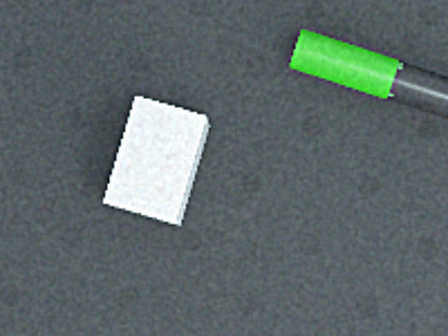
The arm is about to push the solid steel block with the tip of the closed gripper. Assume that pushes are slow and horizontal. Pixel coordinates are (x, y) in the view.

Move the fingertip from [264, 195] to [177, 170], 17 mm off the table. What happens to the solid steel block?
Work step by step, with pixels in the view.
In the view, it goes mostly left.
The center of mass is at [158, 162].
The push's line passes through the center of mass.
Pushing left, through the center of mass, slides it with almost no turn.
Answer: It slides along with almost no turn.
